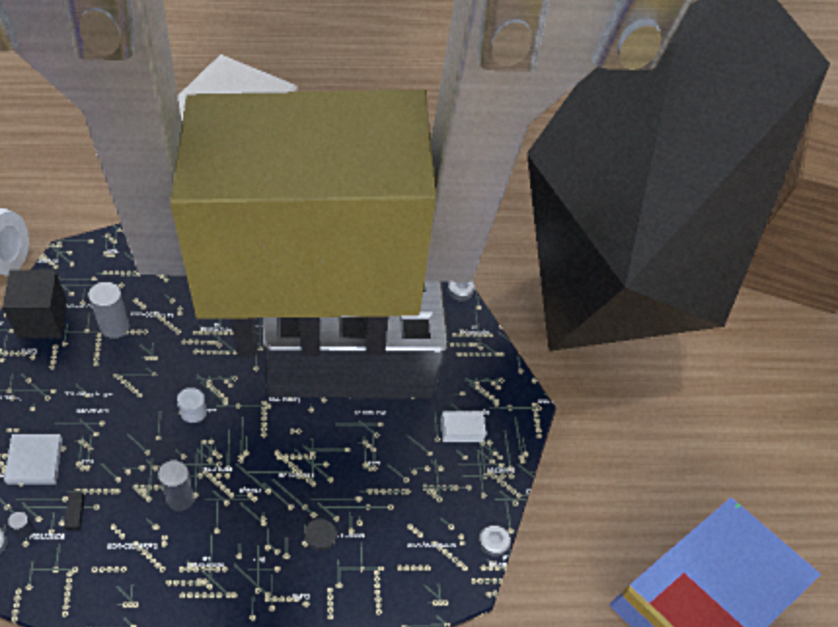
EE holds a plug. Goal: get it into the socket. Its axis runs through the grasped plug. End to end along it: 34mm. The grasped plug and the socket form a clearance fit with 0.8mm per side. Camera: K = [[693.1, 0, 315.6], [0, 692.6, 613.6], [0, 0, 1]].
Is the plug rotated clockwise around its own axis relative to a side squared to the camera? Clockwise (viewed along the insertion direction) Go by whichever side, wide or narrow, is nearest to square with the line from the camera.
yes
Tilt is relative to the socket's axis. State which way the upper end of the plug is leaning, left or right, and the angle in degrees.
Left, 4 degrees
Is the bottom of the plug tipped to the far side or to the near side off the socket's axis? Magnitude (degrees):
2° to the near side
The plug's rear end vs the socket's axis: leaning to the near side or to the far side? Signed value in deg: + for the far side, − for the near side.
2
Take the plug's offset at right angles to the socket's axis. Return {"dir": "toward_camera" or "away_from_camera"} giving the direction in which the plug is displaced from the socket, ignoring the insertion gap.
{"dir": "toward_camera"}
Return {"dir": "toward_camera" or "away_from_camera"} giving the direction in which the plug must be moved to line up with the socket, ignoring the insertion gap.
{"dir": "away_from_camera"}
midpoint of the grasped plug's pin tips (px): (311, 325)
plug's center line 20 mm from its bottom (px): (307, 228)
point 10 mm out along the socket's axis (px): (359, 258)
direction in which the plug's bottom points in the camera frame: [0.03, 0.41, 0.91]
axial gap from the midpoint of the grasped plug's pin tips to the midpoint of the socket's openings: 1 mm
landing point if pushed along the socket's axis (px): (311, 330)
